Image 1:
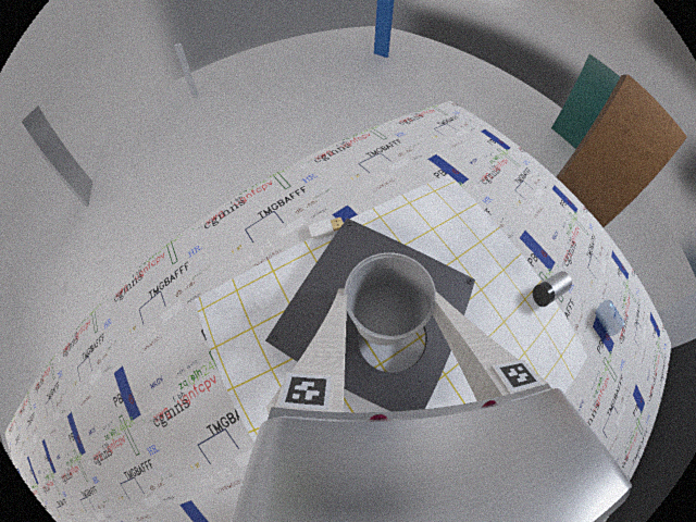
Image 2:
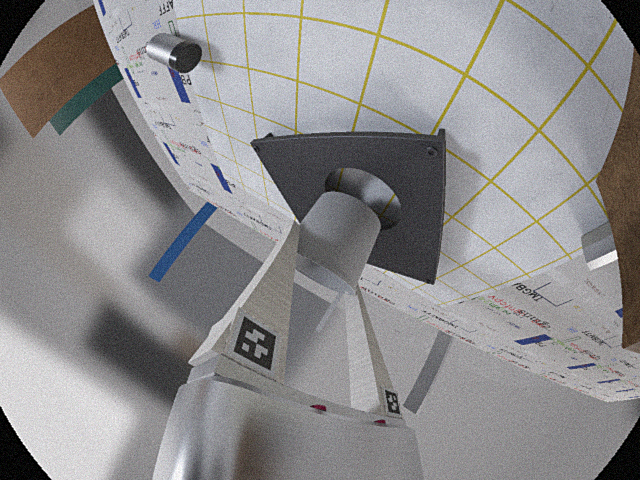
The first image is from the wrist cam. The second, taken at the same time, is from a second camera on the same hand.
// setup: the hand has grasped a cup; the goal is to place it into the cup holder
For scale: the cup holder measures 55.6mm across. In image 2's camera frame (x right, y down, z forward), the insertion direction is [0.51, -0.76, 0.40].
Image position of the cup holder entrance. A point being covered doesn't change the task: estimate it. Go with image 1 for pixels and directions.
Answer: [393, 337]
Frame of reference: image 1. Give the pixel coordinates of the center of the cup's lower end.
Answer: [385, 315]
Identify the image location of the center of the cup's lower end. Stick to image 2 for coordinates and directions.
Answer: [348, 215]
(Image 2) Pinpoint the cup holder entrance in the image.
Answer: [361, 202]
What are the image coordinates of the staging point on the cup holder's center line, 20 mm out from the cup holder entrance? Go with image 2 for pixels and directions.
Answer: [347, 224]
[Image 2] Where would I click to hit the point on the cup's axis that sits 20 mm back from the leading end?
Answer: [336, 237]
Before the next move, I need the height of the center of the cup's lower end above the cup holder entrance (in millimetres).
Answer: 2.2
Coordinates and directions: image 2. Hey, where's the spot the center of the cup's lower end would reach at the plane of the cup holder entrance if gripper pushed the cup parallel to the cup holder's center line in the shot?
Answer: [350, 213]
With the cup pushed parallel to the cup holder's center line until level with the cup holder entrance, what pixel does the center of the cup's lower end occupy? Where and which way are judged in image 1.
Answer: [384, 315]
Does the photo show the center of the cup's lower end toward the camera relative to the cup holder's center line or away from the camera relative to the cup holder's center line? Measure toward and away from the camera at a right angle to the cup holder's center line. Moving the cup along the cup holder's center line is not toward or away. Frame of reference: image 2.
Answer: Away
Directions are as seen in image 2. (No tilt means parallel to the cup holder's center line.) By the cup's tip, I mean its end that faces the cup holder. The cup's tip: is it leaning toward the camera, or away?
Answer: toward
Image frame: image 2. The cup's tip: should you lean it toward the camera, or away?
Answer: away
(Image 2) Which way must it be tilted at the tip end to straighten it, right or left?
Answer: right
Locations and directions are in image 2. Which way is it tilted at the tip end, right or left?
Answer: left
